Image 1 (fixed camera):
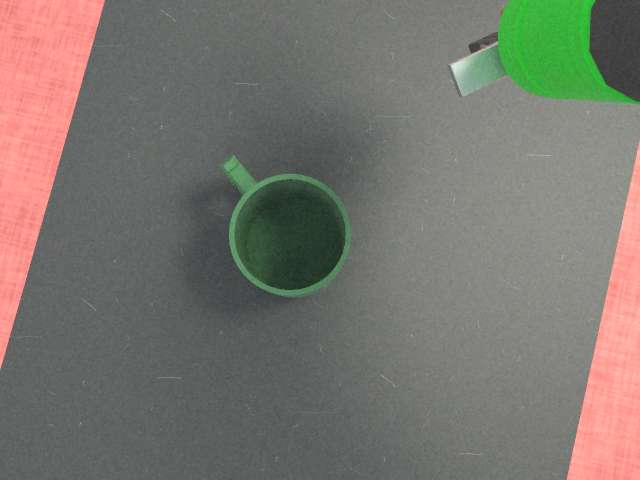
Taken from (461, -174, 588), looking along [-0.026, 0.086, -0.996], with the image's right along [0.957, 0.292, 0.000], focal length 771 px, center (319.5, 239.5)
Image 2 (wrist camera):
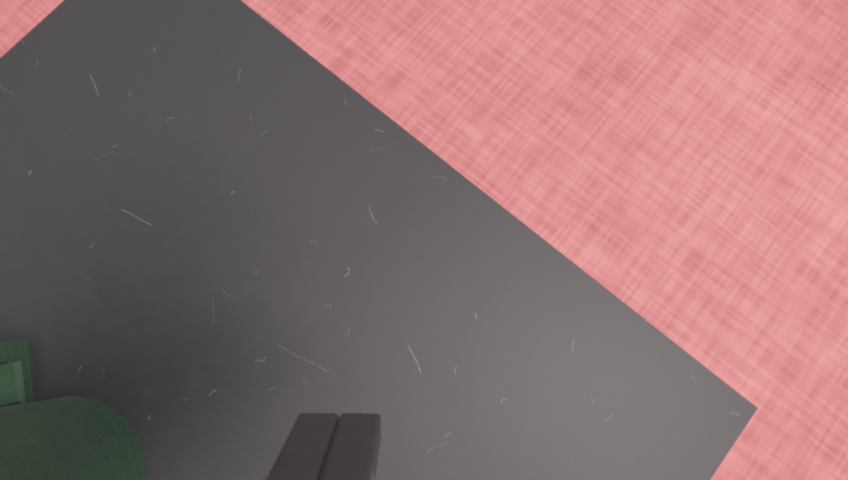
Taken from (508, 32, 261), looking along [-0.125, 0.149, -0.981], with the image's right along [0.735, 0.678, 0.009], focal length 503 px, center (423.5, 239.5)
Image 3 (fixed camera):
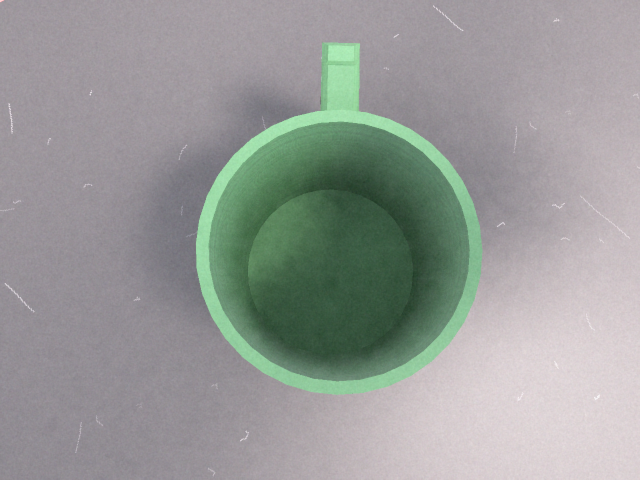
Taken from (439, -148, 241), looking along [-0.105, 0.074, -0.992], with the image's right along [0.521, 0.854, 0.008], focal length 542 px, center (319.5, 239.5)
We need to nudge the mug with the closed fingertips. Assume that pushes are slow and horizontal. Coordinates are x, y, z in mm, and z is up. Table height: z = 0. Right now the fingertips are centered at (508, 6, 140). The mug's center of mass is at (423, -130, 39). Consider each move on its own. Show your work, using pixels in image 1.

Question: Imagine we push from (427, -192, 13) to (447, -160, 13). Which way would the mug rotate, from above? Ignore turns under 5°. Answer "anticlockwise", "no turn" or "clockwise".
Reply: Center of mass: (287, 234)
Path: (269, 319) to (308, 286)
Looking along the push, its line passes 37 mm right of the center of mass.
Pushing on the right turns it counterclockwise.
Answer: anticlockwise

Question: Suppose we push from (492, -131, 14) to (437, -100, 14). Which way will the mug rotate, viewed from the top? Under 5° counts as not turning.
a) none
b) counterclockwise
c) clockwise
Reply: Center of mass: (287, 234)
Path: (376, 267) to (318, 205)
Looking along the push, its line passes 33 mm right of the center of mass.
Pushing on the right turns it counterclockwise.
Answer: b

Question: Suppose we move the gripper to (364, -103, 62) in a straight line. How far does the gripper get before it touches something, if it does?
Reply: Path of the gripper's tip: (483, 44) to (215, 170)
Height above the table: 140 mm to 62 mm
After 168 mm, a finger hits the mug at (240, 164).
Answer: About 168 mm

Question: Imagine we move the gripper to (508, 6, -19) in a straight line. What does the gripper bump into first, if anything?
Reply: Path of the gripper's tip: (483, 44) to (441, 112)
Height above the table: 140 mm to -19 mm
After 140 mm, a finger hits the table at (445, 110).
Answer: The table
